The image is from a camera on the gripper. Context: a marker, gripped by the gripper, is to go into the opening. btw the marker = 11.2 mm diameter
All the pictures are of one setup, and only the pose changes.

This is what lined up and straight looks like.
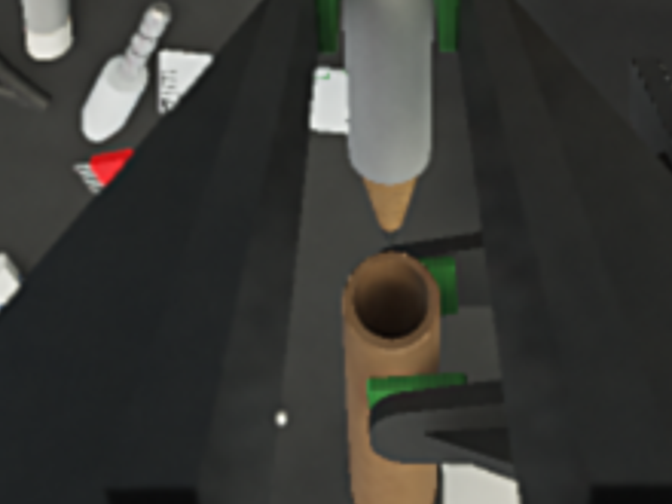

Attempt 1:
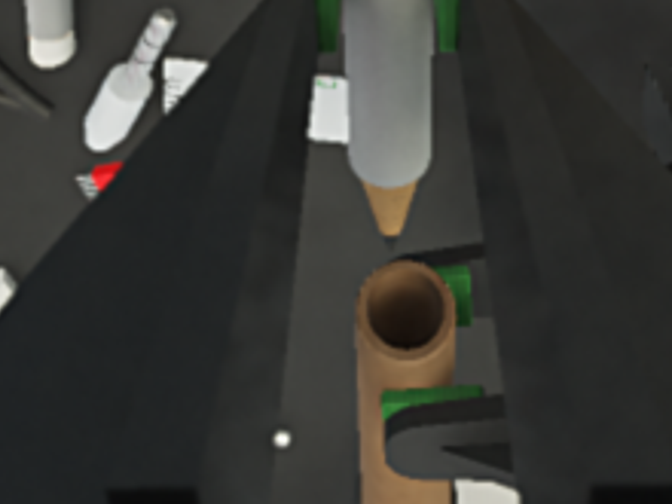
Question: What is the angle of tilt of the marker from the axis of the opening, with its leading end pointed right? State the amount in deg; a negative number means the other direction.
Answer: 0
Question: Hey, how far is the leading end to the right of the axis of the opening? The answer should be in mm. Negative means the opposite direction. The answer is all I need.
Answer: -2.1
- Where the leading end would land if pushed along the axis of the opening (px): [391, 300]

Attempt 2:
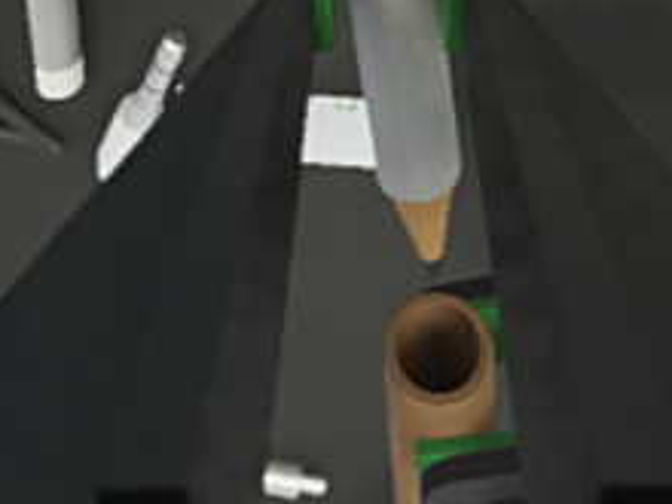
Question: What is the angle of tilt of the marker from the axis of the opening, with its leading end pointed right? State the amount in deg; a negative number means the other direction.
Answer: 4
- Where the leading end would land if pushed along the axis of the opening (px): [436, 317]

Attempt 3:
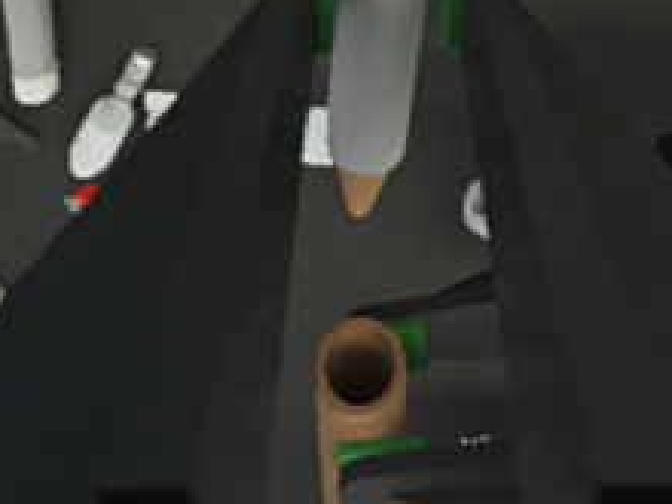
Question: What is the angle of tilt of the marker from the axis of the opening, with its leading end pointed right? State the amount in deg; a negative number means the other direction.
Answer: -6
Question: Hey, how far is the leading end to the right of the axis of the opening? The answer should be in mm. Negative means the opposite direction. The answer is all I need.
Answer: 0.2
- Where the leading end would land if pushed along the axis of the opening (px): [360, 353]

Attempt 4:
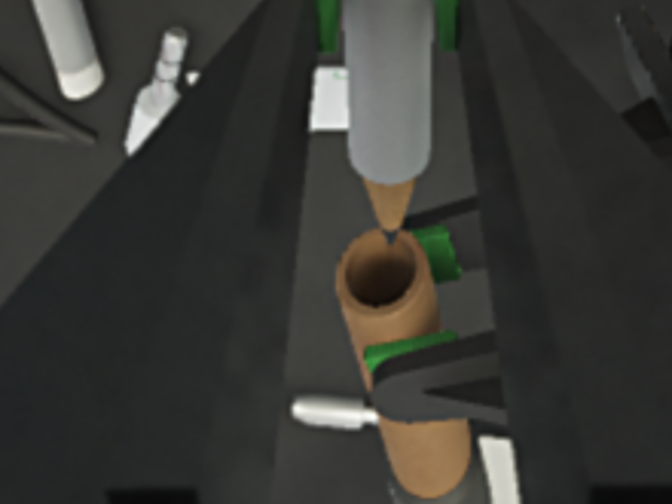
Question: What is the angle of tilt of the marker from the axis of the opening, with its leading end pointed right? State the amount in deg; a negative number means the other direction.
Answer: -10
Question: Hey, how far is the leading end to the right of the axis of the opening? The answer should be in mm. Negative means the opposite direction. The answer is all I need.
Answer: 2.5
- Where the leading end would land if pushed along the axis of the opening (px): [405, 297]

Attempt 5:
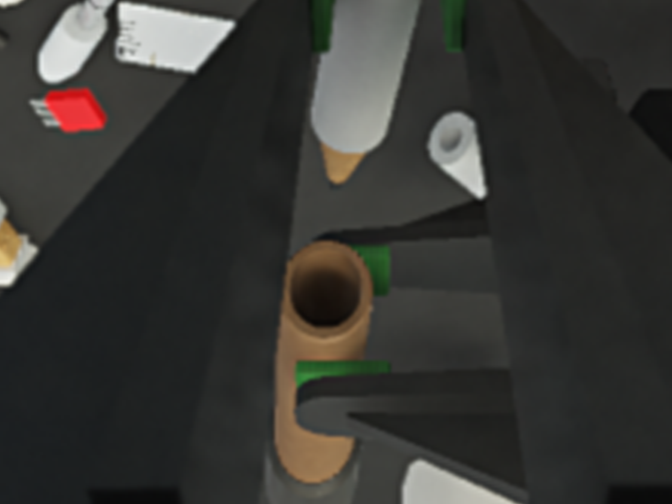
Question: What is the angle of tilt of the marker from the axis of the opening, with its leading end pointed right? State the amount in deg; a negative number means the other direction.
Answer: -5
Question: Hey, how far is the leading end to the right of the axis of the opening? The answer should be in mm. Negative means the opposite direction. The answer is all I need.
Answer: 0.1
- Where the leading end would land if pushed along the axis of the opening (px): [329, 250]

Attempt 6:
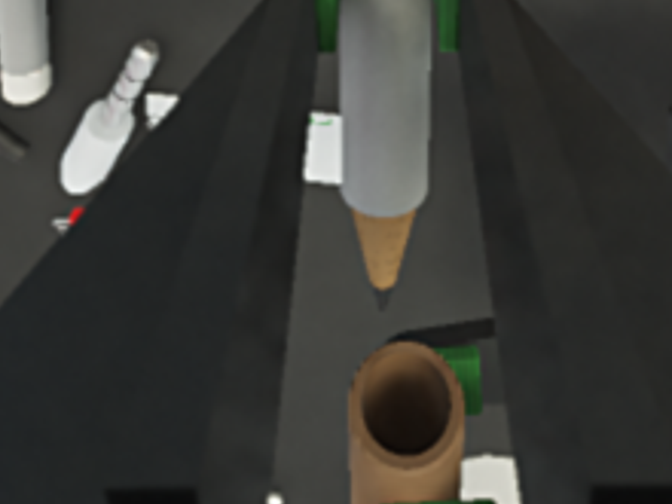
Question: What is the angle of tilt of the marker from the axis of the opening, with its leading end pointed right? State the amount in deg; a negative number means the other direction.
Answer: -1
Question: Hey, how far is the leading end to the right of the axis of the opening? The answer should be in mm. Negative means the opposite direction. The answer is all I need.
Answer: -3.0
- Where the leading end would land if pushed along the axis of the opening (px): [383, 359]

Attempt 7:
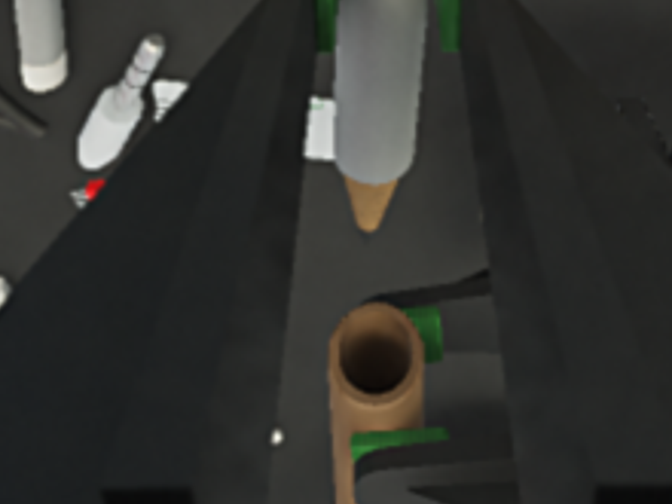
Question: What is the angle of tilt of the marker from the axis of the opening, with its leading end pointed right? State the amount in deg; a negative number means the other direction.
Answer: -4
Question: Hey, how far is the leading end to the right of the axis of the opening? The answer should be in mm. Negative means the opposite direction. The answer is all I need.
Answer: -1.0
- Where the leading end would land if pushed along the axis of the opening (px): [369, 342]
